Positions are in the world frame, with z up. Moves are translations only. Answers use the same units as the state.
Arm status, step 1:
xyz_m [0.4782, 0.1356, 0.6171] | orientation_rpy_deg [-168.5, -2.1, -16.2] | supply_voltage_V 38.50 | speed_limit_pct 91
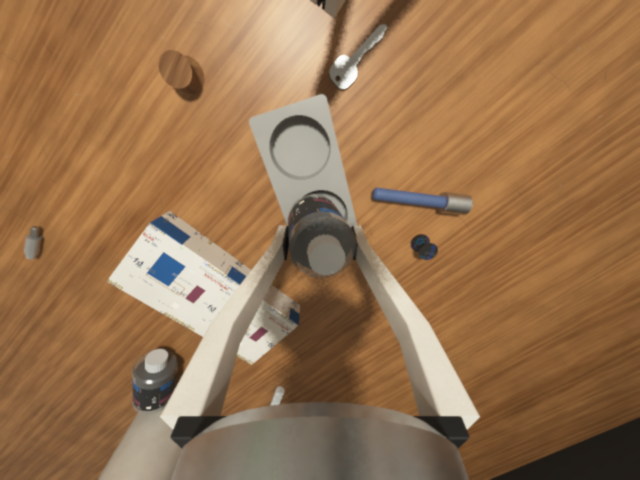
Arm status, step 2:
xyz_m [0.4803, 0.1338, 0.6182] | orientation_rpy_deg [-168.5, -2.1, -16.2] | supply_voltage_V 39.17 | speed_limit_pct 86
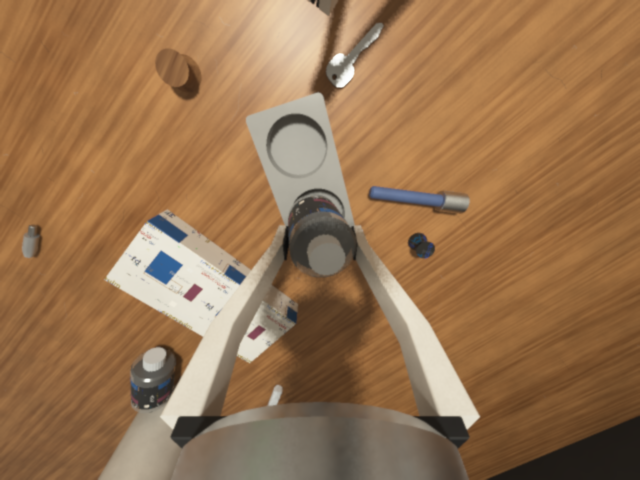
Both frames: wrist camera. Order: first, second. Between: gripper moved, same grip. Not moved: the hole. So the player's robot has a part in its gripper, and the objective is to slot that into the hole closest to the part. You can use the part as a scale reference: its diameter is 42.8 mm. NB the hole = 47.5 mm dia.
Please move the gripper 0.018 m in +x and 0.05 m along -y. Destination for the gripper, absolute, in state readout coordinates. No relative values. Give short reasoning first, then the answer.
Now at [0.4803, 0.1338, 0.6182]
Move by [0.0180, -0.0500, 0.0000]
x: 0.4803 + 0.0180 = 0.4983
y: 0.1338 - 0.0500 = 0.0838
z: 0.6182 + 0.0000 = 0.6182
=> [0.4983, 0.0838, 0.6182]
